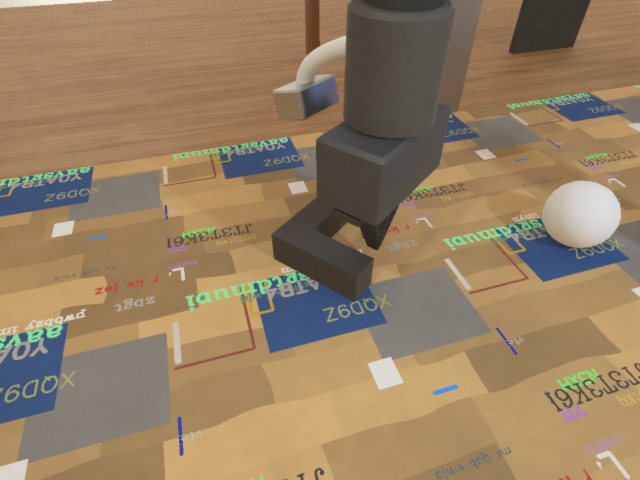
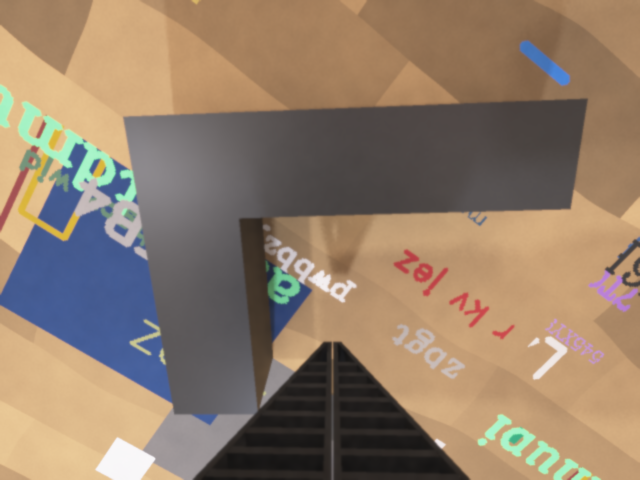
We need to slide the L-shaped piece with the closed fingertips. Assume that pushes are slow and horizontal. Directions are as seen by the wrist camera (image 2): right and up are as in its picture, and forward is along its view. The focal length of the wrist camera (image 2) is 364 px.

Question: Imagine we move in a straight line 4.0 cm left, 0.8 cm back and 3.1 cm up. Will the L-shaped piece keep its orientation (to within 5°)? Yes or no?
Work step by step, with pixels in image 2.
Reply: The push goes from [332, 355] to [206, 263].
In image 2, it goes mostly left.
The center of mass is at [298, 214].
The push's line passes below the center of mass.
Pushing left, below the center of mass, turns it clockwise.
Answer: No
